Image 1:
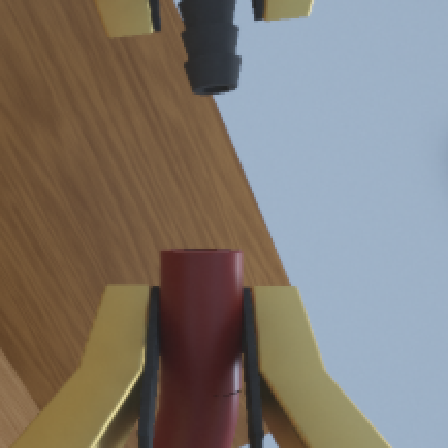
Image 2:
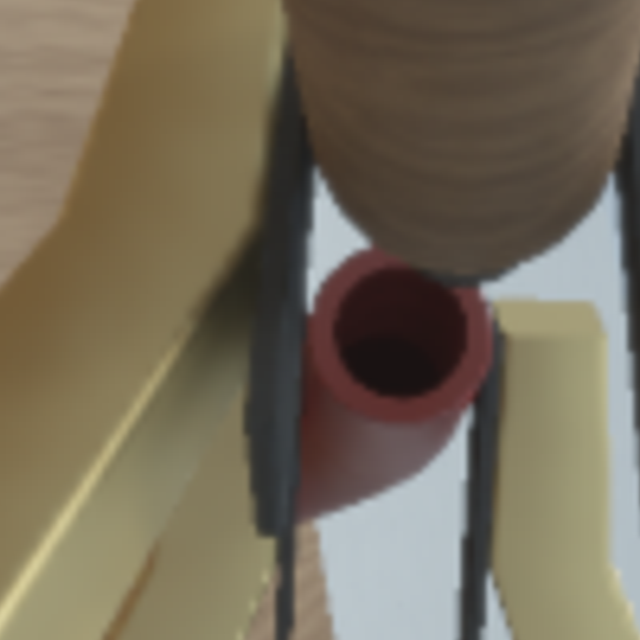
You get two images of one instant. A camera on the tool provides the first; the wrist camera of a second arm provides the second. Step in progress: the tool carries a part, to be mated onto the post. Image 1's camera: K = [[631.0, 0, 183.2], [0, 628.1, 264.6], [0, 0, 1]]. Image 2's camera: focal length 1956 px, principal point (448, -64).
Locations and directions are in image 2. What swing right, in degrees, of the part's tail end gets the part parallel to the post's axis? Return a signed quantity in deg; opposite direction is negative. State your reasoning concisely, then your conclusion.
Leading end at (400, 331)
20 mm back along its center line: (387, 379)
If it were straight, that would be at (407, 380)
The difference has a component of 19.9 px left
At about 10.54 px/mm, that's 19.9 / 10.54 = 1.9 mm
Its tail end leans asin(1.9 / 20) = 5° that way, so its leading end points right
=> +5
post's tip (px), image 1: (215, 89)
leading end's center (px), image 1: (201, 250)
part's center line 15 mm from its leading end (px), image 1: (200, 326)
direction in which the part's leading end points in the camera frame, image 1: [0.00, -1.00, -0.06]
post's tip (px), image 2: (465, 228)
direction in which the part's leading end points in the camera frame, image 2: [0.09, -0.41, -0.91]
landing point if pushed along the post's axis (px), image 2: (388, 232)
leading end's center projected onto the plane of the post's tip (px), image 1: (186, 92)

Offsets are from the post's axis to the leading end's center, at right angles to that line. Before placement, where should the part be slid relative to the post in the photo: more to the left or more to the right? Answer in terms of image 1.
It should be slid more to the right.

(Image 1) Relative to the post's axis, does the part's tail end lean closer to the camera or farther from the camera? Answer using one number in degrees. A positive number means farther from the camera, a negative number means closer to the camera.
0
